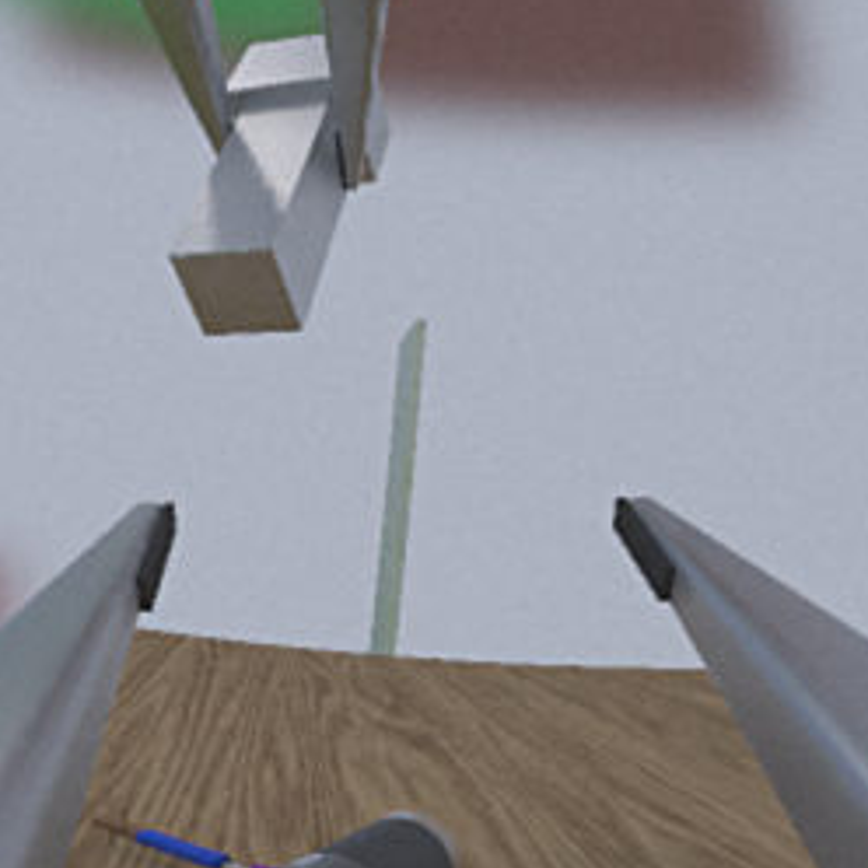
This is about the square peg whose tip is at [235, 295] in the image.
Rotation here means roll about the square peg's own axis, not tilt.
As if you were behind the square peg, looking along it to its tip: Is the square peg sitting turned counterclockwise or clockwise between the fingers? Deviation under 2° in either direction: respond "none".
Clockwise
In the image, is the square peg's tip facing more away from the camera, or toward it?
Toward
